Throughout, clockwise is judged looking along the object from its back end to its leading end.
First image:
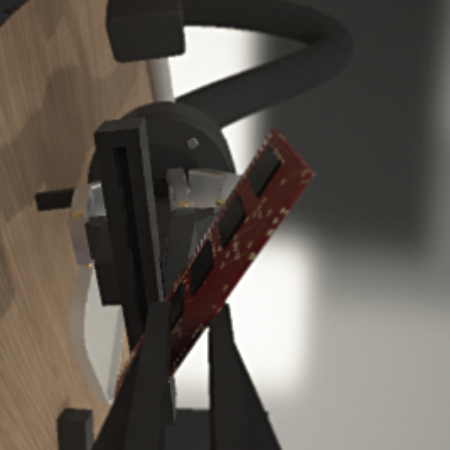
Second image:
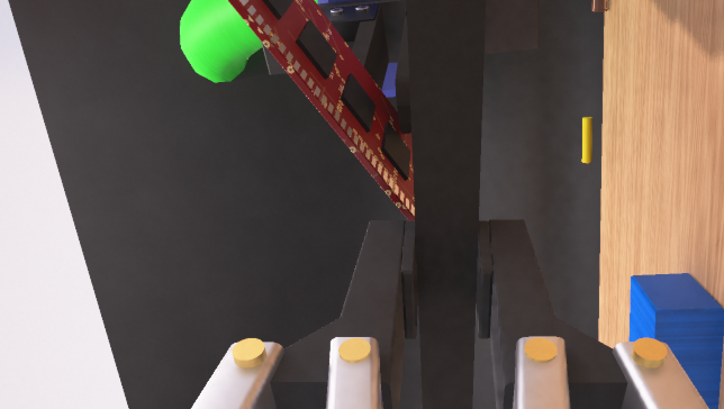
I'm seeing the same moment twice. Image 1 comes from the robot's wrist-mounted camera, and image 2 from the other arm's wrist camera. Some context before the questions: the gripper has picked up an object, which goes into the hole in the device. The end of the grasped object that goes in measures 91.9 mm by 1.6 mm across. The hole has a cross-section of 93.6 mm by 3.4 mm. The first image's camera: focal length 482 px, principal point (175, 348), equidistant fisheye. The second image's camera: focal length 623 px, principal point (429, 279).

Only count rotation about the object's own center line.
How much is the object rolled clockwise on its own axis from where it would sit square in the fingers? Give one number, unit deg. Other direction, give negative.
28
